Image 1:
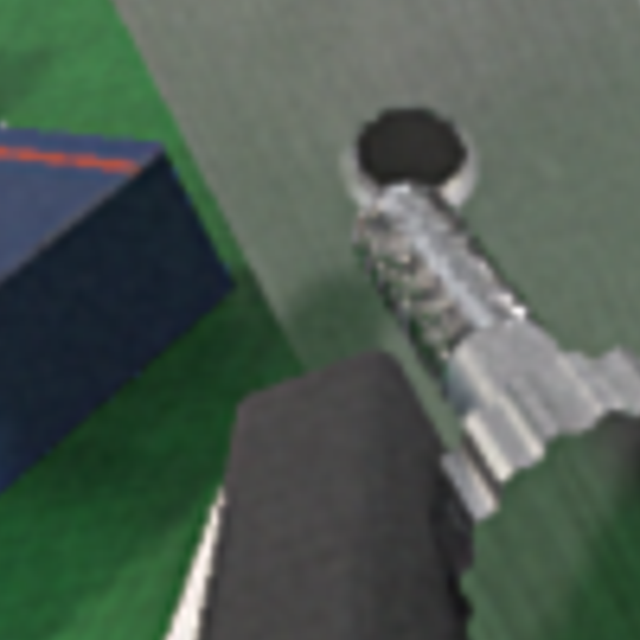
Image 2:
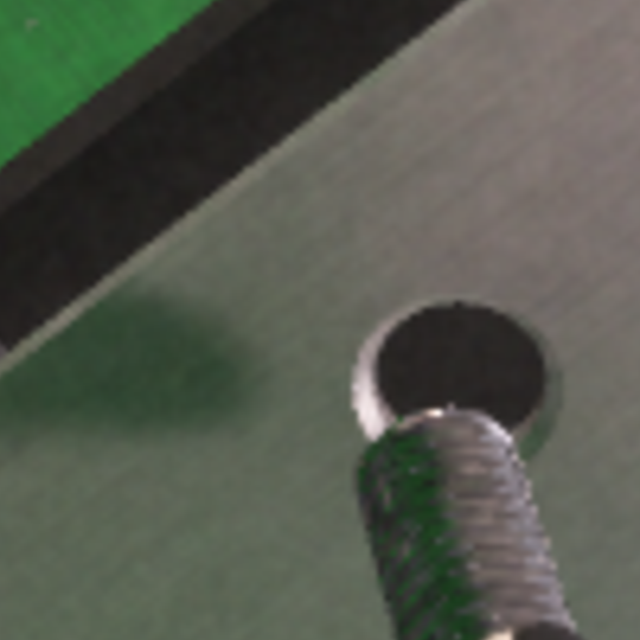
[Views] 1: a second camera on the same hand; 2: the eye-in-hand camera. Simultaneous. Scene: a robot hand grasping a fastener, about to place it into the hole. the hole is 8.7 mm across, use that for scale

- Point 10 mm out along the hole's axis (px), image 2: (451, 475)
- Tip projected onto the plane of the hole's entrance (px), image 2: (443, 395)
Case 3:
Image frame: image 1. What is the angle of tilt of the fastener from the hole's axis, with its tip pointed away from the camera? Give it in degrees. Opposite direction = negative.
9
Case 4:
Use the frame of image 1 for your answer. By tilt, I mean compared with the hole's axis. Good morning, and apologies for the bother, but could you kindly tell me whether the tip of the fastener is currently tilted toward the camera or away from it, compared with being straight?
Away
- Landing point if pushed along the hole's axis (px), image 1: (410, 174)
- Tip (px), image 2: (436, 469)
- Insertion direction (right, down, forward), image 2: [-0.12, -0.42, 0.90]
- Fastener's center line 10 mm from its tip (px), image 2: (476, 605)
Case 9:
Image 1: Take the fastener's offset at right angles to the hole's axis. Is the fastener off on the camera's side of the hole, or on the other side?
the other side
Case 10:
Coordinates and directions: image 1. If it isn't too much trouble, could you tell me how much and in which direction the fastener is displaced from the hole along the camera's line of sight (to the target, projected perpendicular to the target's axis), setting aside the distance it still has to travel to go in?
0.8 mm away from the camera
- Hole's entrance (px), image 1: (409, 164)
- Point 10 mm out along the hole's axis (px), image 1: (403, 231)
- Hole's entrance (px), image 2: (459, 389)
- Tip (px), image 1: (405, 231)
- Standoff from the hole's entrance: 8.6 mm
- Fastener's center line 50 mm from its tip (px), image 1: (625, 557)
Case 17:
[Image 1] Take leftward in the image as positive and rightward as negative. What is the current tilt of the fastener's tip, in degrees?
16°
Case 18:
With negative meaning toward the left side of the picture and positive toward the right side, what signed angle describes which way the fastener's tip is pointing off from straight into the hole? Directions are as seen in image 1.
-16°
